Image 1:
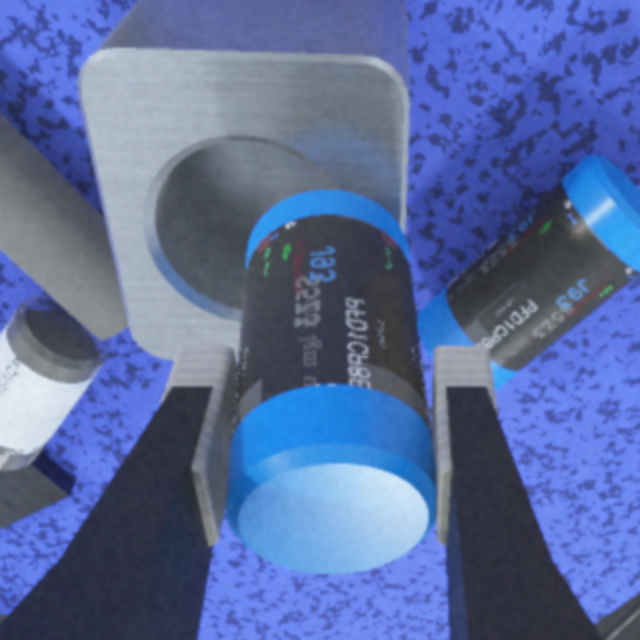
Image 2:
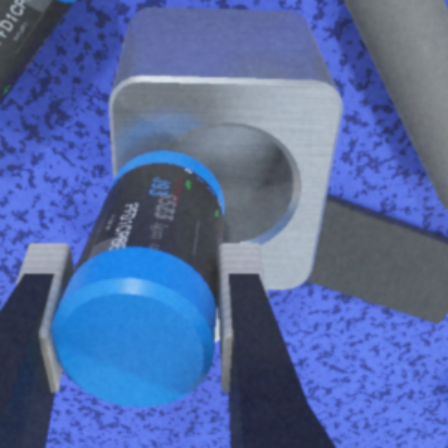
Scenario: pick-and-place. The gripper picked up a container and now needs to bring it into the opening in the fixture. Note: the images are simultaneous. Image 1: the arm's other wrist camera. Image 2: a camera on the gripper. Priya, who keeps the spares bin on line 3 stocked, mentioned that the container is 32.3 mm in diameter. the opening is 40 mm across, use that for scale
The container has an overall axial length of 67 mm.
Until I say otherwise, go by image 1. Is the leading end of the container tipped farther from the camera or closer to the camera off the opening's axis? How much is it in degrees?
6 degrees closer
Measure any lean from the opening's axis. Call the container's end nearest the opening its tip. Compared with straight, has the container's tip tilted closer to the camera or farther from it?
Closer to the camera.
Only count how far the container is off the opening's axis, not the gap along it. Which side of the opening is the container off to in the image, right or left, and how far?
Right, 16 mm
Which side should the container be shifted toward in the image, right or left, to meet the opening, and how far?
Left, 16 mm
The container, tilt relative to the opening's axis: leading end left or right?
left
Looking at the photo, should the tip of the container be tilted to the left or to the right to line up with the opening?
To the right.
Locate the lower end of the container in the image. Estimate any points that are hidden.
(328, 253)
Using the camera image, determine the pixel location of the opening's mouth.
(250, 237)
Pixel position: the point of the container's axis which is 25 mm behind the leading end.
(330, 336)
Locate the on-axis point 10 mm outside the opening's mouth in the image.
(243, 262)
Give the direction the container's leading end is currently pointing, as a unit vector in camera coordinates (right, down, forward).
[-0.07, -0.73, 0.68]
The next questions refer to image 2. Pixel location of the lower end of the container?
(166, 203)
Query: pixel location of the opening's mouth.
(225, 193)
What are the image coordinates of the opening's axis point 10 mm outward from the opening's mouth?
(226, 212)
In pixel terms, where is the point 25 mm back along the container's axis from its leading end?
(156, 247)
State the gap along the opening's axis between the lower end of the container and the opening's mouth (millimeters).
6
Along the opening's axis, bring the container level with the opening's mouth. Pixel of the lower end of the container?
(167, 192)
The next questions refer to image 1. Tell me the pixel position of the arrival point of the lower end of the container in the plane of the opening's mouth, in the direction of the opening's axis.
(330, 239)
